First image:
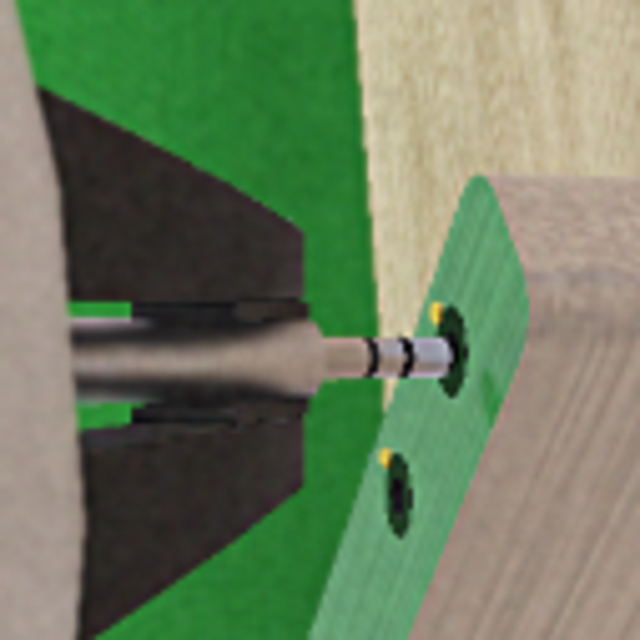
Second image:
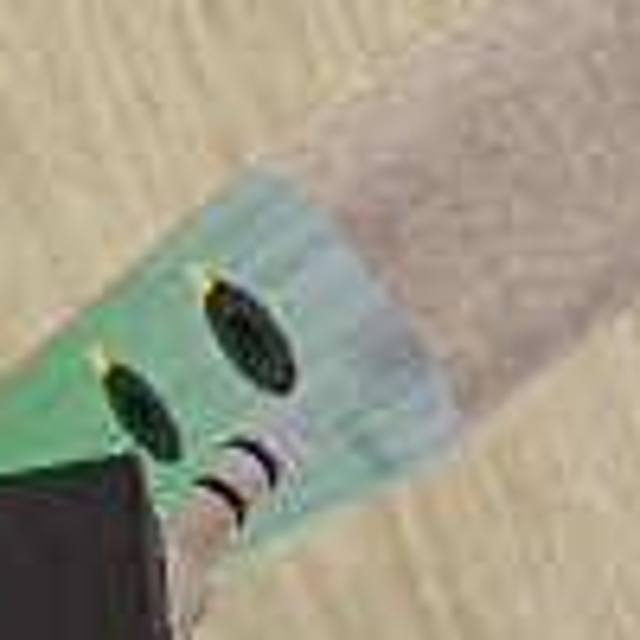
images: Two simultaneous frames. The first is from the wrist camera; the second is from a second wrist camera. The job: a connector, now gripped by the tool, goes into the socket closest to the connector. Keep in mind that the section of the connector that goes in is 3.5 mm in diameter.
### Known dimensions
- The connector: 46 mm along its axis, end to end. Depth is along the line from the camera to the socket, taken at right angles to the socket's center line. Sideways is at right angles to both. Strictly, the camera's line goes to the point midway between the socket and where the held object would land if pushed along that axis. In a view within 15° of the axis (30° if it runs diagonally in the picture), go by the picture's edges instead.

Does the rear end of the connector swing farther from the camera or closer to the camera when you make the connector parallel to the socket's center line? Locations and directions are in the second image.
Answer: farther

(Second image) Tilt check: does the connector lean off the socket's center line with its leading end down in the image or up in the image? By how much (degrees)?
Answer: up, 11°

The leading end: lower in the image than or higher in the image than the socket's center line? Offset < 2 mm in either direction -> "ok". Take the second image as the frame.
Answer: lower

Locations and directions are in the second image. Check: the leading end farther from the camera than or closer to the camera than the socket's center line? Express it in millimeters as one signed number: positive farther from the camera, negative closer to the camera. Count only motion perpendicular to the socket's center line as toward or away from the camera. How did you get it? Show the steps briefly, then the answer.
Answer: The second image: leading end at (289, 416), socket at (250, 338)
The first image: leading end at (443, 356), socket at (451, 351)
Let g be the gap along the axis, d the offset away from the second image's camera, and s the offset downward in the second image
s ≈ 5.1 mm
In the second image it looks 0.8 mm out along the axis: 0.9 g + 0.44 d - 0.01 s = 0.8
In the first image it looks 0.4 mm across the axis (down is positive): 0.69 d + 0.72 s = 0.4
Solving: g = 3.3 mm, d = -4.7 mm
Final answer: -4.7
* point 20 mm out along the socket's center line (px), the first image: (234, 353)
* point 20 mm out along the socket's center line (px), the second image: (1, 518)
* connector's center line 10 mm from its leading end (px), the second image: (199, 526)
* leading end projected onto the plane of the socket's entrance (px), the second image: (328, 386)
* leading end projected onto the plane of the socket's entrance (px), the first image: (478, 356)
